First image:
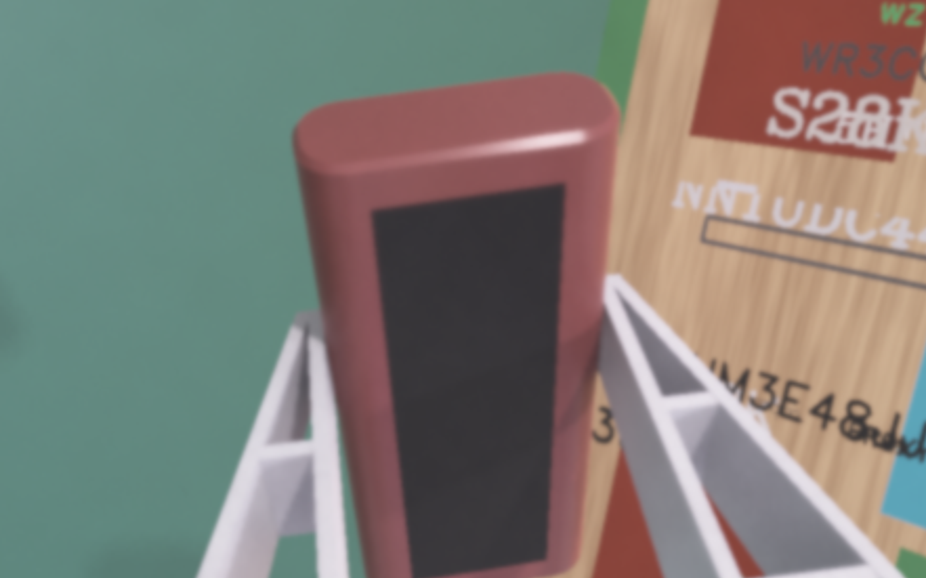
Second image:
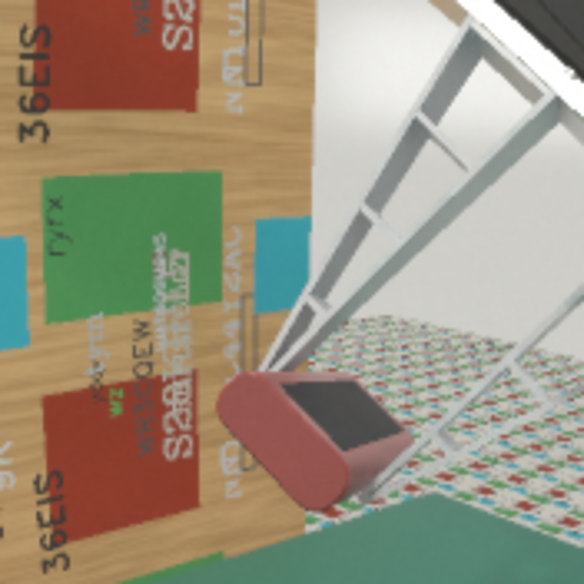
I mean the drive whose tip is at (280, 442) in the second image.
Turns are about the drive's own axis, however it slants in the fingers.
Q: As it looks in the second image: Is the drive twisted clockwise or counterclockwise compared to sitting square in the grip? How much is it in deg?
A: counterclockwise, 2.3°

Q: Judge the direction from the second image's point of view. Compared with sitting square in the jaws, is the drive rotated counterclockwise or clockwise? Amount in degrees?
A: counterclockwise, 2.3°

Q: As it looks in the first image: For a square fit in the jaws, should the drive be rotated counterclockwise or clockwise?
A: clockwise

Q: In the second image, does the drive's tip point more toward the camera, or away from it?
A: toward

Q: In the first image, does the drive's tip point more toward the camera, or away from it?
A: toward
